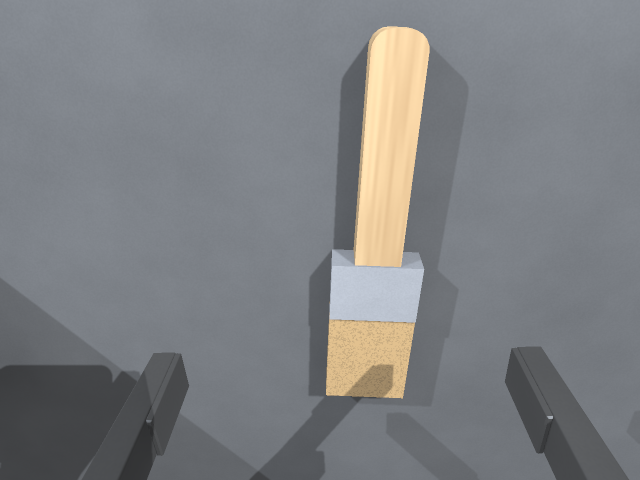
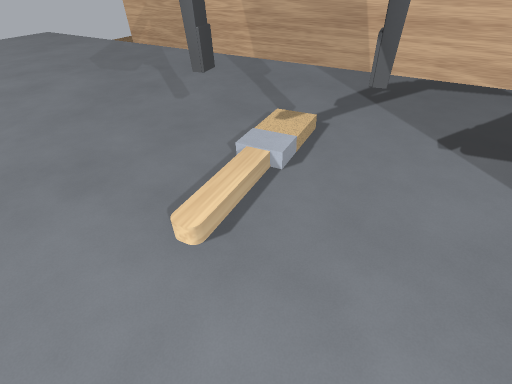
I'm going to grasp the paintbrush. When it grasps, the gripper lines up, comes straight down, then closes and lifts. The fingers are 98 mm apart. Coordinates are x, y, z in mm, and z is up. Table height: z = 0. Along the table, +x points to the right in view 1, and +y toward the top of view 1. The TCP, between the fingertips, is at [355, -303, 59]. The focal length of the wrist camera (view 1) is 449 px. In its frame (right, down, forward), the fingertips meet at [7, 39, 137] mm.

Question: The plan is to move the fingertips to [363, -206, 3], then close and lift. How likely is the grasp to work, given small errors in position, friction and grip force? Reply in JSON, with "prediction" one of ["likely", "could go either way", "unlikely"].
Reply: {"prediction": "unlikely"}
